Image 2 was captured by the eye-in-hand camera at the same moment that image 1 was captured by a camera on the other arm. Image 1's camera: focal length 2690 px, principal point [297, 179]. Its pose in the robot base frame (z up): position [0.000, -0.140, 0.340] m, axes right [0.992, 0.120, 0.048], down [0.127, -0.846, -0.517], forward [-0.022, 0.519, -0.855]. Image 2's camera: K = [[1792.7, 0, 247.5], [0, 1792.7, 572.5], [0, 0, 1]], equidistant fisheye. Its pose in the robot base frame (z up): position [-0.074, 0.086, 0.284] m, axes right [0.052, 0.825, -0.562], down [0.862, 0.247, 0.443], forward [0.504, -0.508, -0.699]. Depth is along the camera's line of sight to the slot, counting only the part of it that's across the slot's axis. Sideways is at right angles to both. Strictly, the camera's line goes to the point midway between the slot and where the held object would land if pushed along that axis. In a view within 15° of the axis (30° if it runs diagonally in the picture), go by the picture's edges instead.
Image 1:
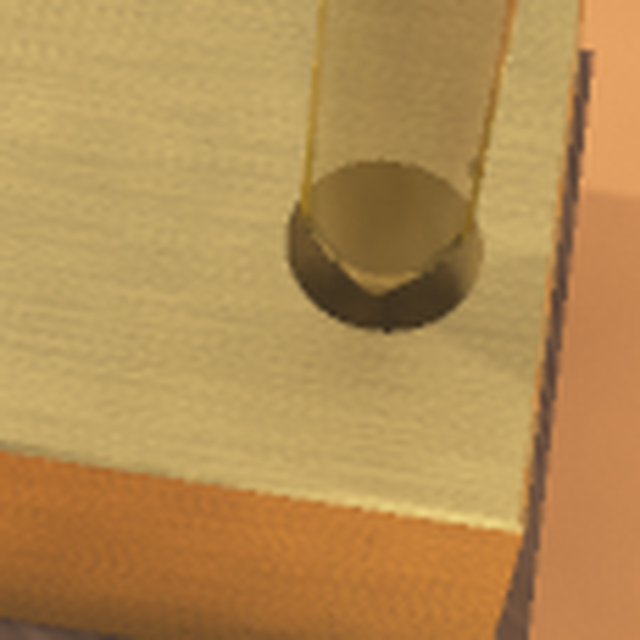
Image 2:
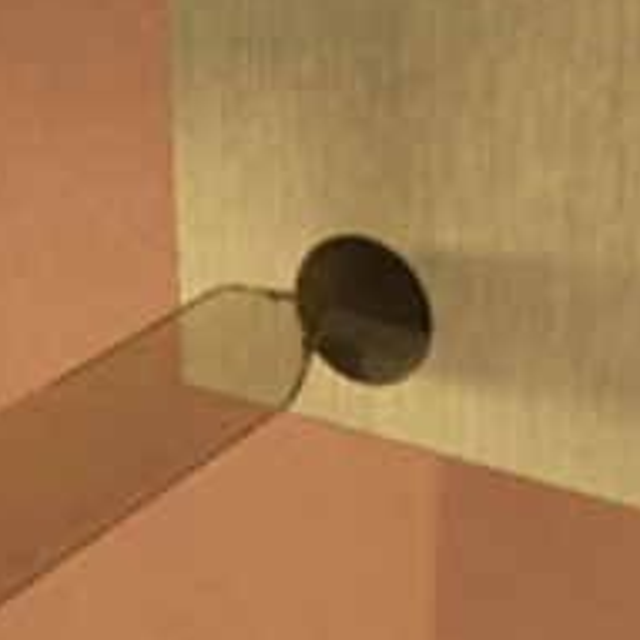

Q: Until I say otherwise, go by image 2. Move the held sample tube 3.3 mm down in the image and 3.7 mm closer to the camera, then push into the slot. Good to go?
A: Yes. It's already straight, so go ahead.
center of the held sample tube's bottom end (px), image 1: [377, 275]
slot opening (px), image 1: [384, 244]
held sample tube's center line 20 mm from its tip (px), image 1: [394, 161]
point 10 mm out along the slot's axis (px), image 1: [392, 189]
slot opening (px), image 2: [362, 311]
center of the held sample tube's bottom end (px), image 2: [313, 308]
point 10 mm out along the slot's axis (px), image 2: [315, 341]
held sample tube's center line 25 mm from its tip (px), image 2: [184, 388]
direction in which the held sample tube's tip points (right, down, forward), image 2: [0.56, -0.44, 0.70]
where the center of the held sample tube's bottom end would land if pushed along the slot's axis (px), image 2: [325, 301]
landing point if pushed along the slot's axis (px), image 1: [374, 289]
